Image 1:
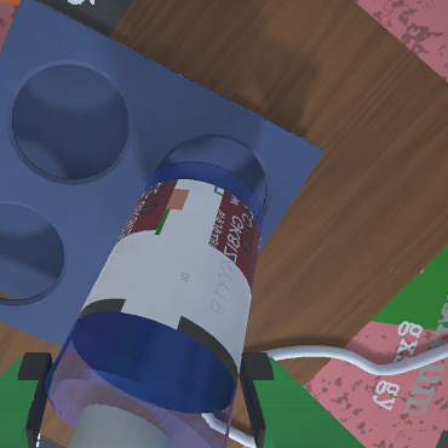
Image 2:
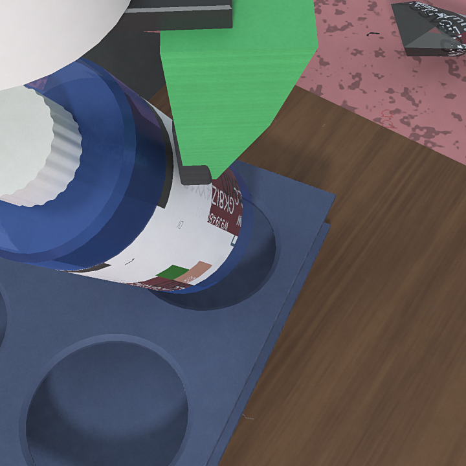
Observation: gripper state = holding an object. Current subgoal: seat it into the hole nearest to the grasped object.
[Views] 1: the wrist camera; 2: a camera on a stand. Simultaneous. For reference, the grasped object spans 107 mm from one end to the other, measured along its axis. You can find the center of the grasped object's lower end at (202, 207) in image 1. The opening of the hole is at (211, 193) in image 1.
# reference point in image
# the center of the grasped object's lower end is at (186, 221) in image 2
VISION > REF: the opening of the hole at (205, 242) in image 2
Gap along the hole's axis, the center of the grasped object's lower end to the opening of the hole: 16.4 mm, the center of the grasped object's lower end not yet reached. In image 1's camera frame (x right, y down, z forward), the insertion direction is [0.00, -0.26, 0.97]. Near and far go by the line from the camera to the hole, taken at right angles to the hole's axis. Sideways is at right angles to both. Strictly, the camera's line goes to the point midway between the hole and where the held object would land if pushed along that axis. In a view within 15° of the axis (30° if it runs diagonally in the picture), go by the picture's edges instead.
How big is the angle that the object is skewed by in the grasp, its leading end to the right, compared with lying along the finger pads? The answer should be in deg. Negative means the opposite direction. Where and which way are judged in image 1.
19

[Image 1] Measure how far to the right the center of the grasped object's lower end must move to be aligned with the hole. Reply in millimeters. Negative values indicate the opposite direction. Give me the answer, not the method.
6.3

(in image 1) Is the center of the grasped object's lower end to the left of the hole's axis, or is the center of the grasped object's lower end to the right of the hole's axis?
Left

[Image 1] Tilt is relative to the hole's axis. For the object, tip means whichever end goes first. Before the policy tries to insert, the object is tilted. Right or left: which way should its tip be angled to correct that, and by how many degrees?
Left, 26 degrees

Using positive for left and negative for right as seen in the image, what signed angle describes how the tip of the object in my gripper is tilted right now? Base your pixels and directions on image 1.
-26°

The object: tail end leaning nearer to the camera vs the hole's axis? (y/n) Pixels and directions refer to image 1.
No

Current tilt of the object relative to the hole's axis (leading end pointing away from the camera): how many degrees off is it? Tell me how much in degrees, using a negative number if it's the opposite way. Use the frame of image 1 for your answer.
-13
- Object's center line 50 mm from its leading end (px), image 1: (171, 298)
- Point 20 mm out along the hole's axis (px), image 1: (218, 208)
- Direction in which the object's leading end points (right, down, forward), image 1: [0.33, -0.57, 0.75]
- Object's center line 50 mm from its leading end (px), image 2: (121, 192)
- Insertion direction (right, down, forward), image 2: [0.02, 0.55, 0.84]
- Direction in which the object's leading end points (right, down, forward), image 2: [0.34, 0.17, 0.93]
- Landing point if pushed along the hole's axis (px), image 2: (189, 244)
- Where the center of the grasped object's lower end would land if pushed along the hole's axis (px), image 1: (197, 194)

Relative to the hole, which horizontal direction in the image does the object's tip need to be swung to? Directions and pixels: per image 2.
Left

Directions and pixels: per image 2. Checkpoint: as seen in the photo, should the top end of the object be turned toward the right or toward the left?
right
